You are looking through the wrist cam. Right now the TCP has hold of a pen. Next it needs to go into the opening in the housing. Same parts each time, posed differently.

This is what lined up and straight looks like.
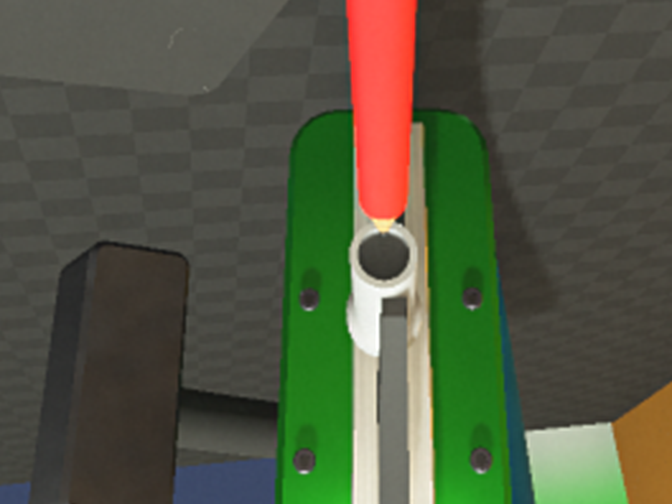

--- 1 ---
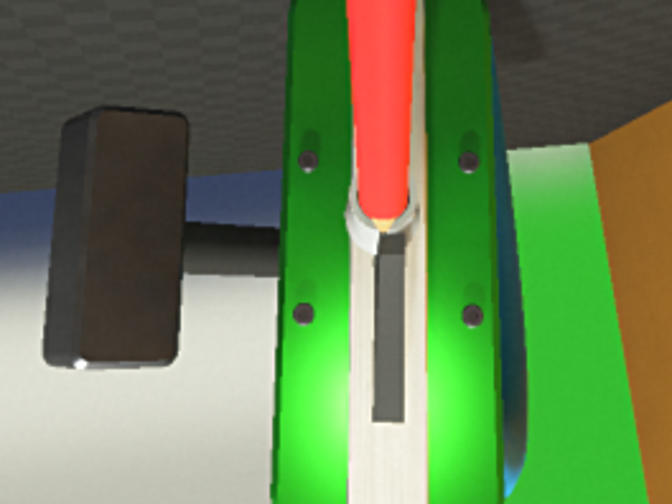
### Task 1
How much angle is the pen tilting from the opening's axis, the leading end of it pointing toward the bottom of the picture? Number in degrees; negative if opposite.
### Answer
+14.1
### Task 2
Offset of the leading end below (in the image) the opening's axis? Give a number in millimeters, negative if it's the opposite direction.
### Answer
+6.2
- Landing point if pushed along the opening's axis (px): [383, 235]

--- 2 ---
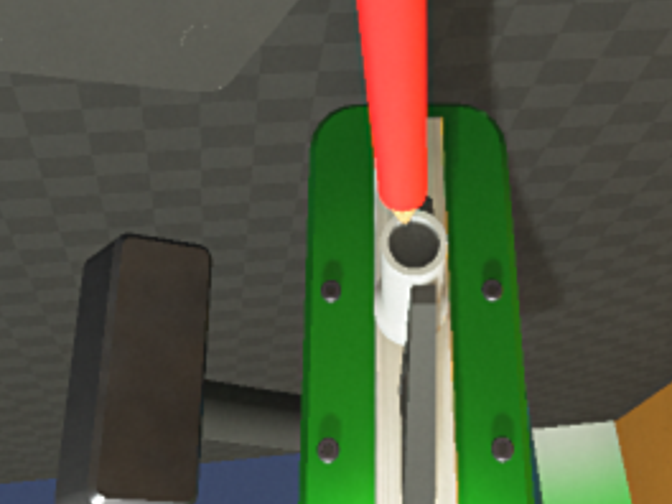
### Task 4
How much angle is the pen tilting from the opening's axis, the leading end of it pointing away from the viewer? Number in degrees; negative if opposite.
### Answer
+1.0
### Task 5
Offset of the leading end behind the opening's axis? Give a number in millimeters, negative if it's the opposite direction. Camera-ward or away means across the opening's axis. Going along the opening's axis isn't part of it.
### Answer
-1.1
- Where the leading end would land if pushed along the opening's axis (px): [404, 248]

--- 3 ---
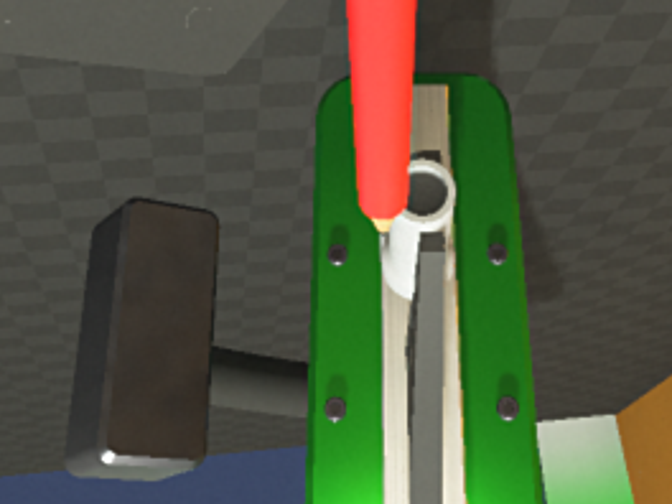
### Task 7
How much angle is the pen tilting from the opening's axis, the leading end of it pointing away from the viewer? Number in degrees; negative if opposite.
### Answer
0.0
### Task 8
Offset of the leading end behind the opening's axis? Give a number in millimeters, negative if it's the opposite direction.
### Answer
-10.6
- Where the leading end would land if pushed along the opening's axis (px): [383, 252]

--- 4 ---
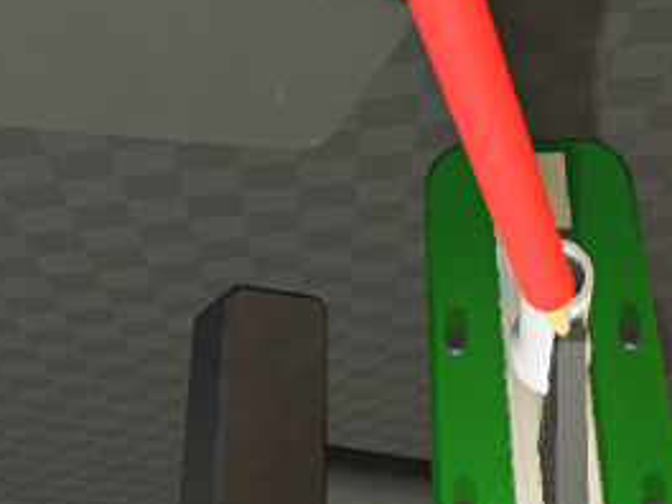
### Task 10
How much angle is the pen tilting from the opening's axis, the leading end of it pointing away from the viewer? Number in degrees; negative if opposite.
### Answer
-4.8
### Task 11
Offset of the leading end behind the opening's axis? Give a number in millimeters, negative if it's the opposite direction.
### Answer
-10.1
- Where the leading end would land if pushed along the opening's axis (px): [565, 345]

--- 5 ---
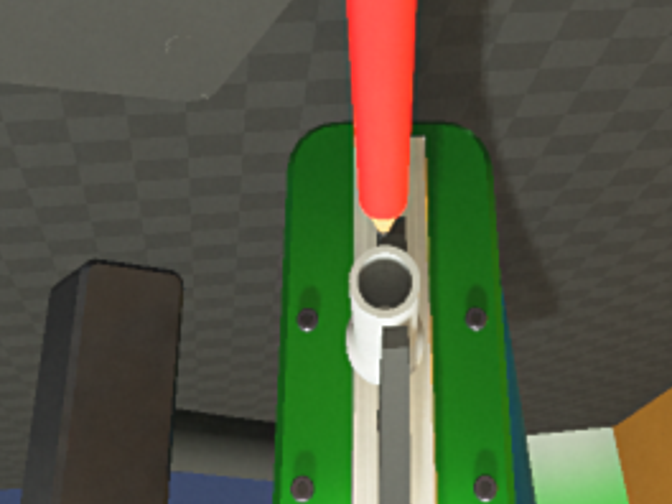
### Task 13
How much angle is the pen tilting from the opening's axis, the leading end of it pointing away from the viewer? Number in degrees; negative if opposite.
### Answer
0.0
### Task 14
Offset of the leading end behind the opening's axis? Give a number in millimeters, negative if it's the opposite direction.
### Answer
+6.1
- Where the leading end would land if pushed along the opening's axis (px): [383, 241]

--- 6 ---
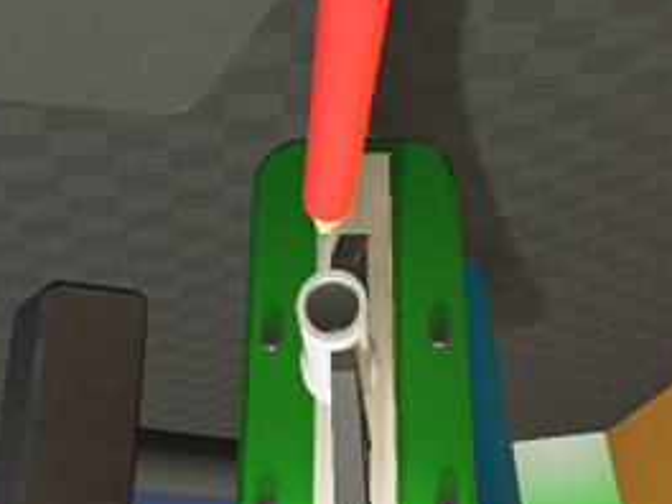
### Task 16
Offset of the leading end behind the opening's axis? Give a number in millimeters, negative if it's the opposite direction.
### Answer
+8.5
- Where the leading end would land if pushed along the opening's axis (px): [325, 250]
